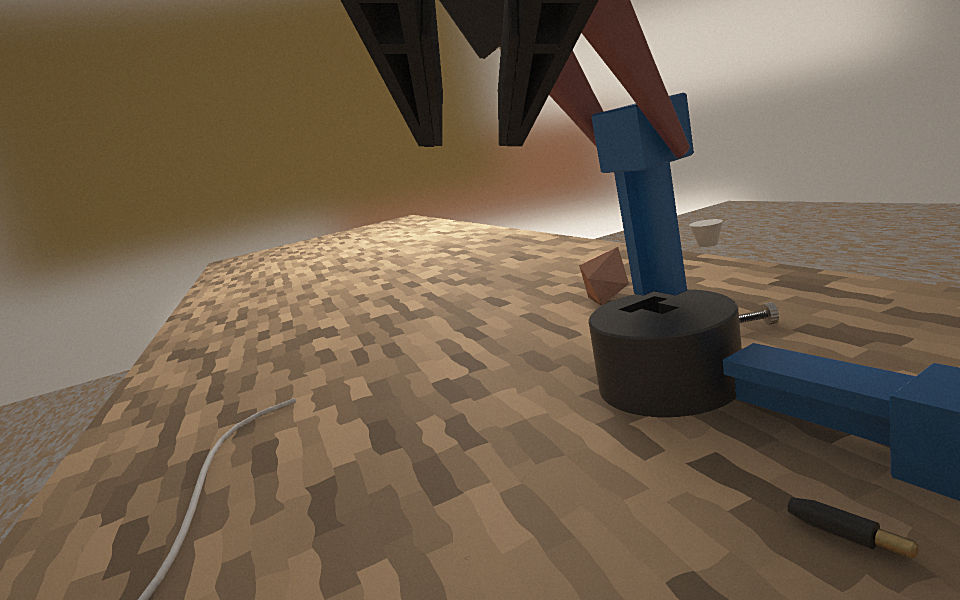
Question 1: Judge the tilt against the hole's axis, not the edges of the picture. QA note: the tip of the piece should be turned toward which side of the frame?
Left
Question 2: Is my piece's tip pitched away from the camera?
Yes.
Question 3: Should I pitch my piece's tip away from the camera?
No.
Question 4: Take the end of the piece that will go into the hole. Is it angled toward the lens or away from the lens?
Away from the lens
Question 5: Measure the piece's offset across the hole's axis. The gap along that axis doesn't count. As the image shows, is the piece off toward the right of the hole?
Yes
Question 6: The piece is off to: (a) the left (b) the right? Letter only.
b
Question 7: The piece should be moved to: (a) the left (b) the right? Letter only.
a
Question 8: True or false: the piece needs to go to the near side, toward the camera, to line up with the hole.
True
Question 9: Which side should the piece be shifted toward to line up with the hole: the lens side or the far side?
the lens side
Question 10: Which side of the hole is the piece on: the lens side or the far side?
the far side
